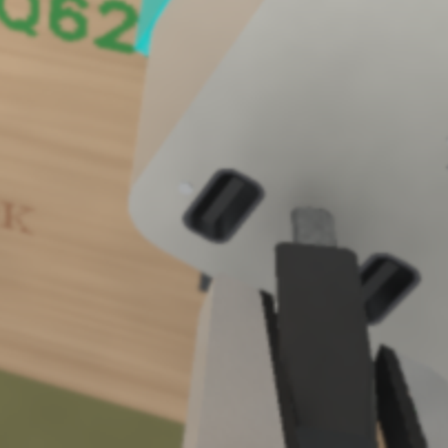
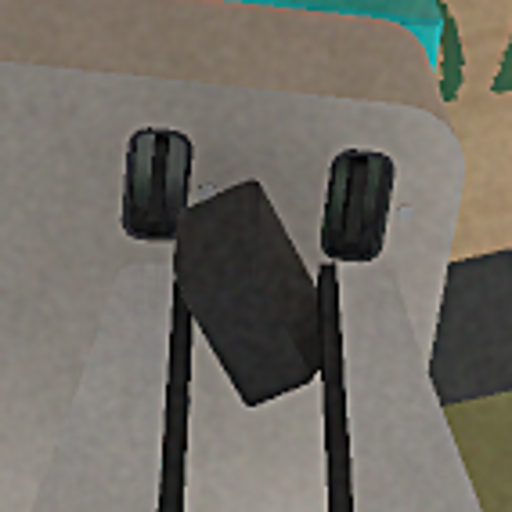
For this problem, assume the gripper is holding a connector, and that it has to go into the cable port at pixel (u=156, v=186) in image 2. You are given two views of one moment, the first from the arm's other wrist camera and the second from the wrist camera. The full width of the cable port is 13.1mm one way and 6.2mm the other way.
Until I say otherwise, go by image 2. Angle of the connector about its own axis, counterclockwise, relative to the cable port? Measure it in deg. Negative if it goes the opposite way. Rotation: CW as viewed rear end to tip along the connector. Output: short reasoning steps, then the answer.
Across its tip, its midline runs from (230, 240) to (273, 221)
Matched to the cable port, that would run from (227, 228) to (275, 233)
So it's rolled about 33° counterclockwise
Answer: 33
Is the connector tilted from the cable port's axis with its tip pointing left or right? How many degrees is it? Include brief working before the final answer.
Tip at (251, 230)
20 mm back along its center line: (251, 319)
If it were straight, that would be at (251, 319)
The difference has a component of 0.0 px right
At about 9.59 px/mm, that's 0.0 / 9.59 = 0.0 mm
Its rear end leans asin(0.0 / 20) = 0° that way
Answer: 0 degrees
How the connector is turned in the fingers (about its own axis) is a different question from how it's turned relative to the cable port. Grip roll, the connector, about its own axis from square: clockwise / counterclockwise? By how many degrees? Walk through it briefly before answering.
Across its tip, its midline runs from (230, 240) to (273, 221)
Square in the fingers, that would run from (227, 230) to (276, 230)
So it's rolled about 27° counterclockwise
Answer: counterclockwise, 27 degrees
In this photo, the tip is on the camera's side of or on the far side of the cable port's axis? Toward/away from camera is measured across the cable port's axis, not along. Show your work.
Image 2: tip at (251, 230), cable port at (156, 186)
Image 1: tip at (314, 241), cable port at (375, 289)
Let g be the gap along the axis, d the offset away from image 2's camera, and s the offset to the right in image 2
s ≈ 11.6 mm
In image 2 it looks 3.4 mm out along the axis: 0.43 g + 0.9 d - 0.08 s = 3.4
In image 1 it looks -4.7 mm out along the axis: 0.82 g - 0.46 d - 0.33 s = -4.7
Solving: g = 1.3 mm, d = 4.2 mm
Answer: far side
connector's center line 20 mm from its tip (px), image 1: (331, 421)
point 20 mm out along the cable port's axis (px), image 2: (143, 268)
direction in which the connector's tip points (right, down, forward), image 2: [0.00, -0.37, 0.93]
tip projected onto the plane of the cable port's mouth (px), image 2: (251, 226)
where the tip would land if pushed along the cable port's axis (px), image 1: (313, 232)
